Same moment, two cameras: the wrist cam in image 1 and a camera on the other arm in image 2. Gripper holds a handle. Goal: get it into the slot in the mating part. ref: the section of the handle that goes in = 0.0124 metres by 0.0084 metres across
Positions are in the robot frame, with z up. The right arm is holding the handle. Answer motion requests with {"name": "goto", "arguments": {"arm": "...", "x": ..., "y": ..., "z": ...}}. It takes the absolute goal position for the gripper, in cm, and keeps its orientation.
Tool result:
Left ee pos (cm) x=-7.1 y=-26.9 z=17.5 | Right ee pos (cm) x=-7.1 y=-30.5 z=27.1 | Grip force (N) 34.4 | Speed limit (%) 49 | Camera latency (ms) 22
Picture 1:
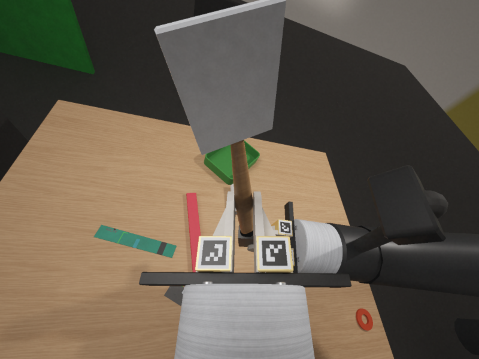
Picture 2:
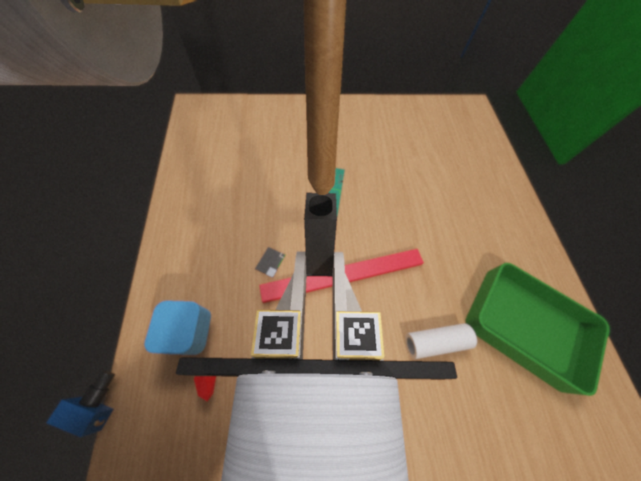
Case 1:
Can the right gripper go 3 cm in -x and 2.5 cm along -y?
{"name": "goto", "arguments": {"arm": "right", "x": -10.1, "y": -33.0, "z": 27.1}}
